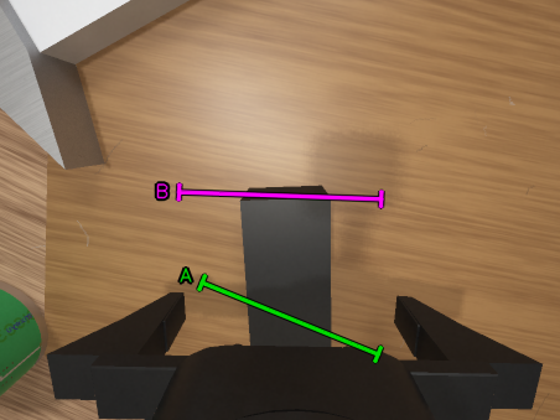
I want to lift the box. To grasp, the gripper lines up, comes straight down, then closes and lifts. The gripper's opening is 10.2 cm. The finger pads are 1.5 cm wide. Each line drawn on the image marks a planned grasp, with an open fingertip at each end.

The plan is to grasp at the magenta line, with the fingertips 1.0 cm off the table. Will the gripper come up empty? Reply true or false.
false
